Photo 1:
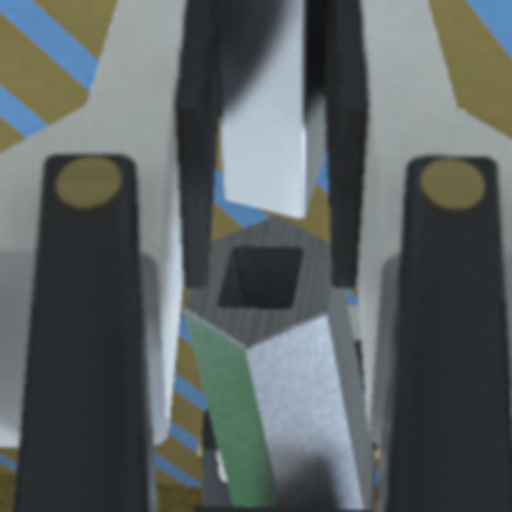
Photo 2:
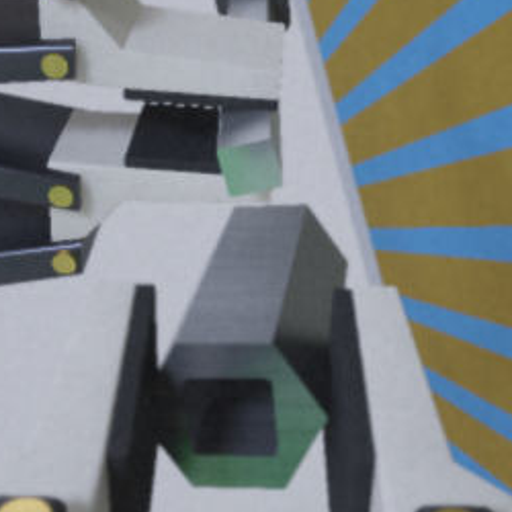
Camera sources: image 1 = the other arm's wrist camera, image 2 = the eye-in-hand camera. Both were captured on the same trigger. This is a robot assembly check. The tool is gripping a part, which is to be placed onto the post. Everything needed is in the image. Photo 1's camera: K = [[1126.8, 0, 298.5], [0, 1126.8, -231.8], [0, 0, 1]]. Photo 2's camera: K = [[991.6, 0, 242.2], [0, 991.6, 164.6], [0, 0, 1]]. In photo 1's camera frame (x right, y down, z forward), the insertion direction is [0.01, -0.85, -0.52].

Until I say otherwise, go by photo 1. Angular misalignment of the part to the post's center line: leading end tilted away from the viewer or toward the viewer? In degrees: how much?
8.9° away
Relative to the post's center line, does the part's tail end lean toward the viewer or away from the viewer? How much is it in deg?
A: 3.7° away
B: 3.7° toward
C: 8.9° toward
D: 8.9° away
C
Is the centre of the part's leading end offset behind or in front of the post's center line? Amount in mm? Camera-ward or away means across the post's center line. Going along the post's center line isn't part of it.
4.1 mm behind
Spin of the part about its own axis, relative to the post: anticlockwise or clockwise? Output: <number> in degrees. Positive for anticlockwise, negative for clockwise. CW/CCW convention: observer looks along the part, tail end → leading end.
-7.4
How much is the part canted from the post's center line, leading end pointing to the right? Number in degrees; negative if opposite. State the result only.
-8.4
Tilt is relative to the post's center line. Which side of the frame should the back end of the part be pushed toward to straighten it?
Left
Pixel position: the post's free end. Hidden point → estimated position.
[275, 174]
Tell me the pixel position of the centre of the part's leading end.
[261, 276]
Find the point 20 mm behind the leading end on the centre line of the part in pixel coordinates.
[285, 385]
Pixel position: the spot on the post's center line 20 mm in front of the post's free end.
[276, 282]
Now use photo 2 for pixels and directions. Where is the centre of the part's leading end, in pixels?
[276, 262]
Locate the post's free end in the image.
[250, 168]
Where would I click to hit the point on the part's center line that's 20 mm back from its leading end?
[256, 328]
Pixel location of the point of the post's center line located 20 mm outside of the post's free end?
[249, 232]
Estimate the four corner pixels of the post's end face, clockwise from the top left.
[215, 149], [271, 138], [284, 186], [229, 197]
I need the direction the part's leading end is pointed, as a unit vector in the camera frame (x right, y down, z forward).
[0.15, -0.33, 0.93]
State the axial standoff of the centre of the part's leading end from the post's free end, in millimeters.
24.7
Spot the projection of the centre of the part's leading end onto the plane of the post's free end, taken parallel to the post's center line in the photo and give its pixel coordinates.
[273, 179]
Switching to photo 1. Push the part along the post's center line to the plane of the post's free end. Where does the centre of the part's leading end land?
[259, 146]
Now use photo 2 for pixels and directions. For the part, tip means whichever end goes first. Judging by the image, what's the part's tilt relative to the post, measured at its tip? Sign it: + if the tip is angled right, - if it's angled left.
8.0°
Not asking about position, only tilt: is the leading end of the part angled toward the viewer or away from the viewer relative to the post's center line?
Away
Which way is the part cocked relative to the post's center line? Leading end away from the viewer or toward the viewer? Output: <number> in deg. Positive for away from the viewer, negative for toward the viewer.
9.3
